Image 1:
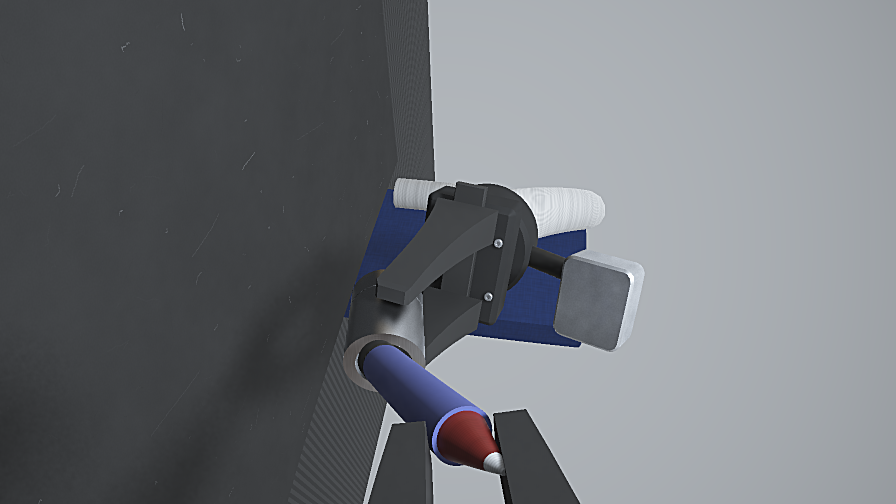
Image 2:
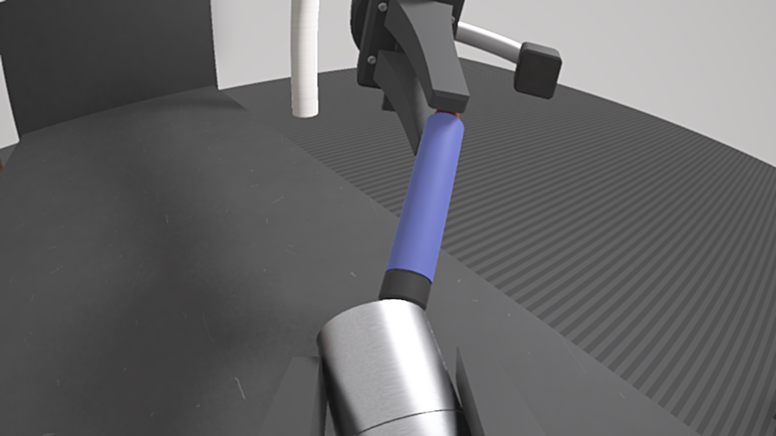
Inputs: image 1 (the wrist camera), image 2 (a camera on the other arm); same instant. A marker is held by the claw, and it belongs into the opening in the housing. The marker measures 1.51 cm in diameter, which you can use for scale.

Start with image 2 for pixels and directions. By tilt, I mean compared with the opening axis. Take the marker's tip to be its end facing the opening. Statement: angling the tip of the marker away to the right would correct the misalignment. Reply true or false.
true
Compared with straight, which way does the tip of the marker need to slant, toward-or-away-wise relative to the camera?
Toward the camera
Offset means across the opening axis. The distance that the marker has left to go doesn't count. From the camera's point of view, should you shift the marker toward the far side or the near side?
The near side
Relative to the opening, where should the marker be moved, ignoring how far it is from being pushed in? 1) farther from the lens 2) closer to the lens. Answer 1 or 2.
2
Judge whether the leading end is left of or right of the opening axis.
Right
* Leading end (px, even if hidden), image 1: [377, 359]
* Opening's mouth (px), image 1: [384, 364]
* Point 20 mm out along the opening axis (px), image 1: [382, 403]
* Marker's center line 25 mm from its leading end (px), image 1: [398, 379]
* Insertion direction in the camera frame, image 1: [-0.07, -0.51, 0.86]
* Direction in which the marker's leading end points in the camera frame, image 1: [-0.39, -0.03, 0.92]
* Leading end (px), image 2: [401, 306]
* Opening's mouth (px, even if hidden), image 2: [372, 334]
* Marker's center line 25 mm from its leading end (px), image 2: [419, 234]
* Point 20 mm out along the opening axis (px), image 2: [357, 280]
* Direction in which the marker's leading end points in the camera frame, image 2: [-0.25, 0.85, -0.47]
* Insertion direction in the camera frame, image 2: [0.26, 0.67, -0.70]
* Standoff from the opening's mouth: 0.88 cm
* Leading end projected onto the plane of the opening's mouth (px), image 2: [409, 330]
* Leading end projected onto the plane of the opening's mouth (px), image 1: [378, 343]
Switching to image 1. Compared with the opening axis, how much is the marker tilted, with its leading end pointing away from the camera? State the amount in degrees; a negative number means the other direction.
30
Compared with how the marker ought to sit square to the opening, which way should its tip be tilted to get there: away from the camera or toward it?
Toward it
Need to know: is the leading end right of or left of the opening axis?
Left
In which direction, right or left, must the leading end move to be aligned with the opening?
Right
